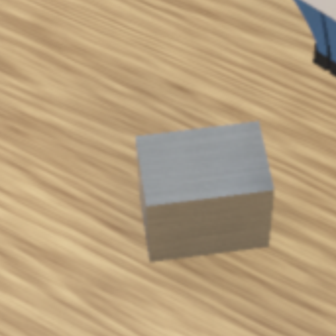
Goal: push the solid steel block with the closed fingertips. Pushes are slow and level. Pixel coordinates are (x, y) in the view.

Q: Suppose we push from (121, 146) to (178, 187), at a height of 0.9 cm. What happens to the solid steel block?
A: It slides, and turns counterclockwise by about 15° (seen from above).
